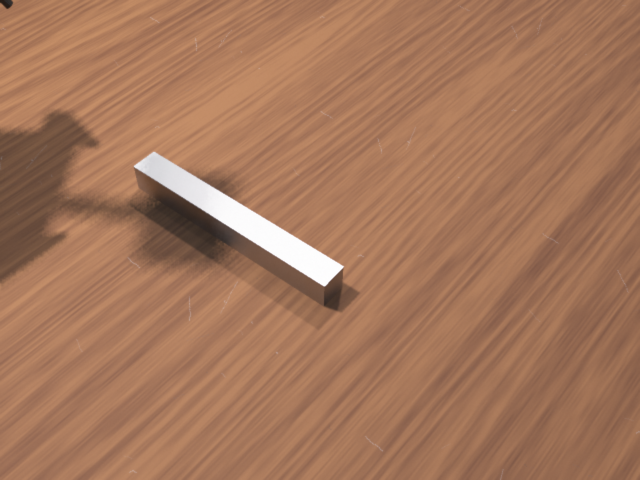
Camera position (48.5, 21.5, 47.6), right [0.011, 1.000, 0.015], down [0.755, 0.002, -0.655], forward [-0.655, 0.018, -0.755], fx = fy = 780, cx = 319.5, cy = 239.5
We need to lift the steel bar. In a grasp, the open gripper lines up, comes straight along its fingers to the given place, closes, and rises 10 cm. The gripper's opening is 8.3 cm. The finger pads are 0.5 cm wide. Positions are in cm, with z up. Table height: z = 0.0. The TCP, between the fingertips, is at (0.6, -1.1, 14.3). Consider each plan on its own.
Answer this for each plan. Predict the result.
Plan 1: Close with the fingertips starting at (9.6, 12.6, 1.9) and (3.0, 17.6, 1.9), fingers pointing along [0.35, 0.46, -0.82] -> It's held firmly, and lifts cleanly.
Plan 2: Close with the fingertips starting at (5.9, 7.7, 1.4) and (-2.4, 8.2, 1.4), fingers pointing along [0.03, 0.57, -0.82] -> It slips out as the fingers close.
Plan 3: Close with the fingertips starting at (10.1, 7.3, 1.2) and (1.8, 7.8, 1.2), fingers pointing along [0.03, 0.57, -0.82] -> A finger hits the steel bar on the way in.
